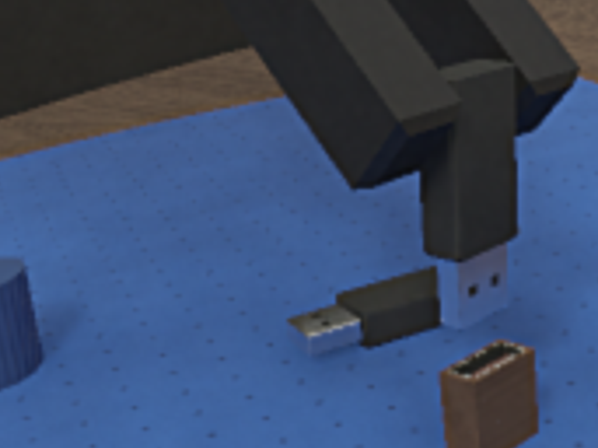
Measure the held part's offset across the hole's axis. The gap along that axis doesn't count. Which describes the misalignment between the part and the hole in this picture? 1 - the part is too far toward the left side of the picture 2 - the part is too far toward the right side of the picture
1

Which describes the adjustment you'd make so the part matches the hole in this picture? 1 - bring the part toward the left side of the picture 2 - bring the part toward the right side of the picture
2
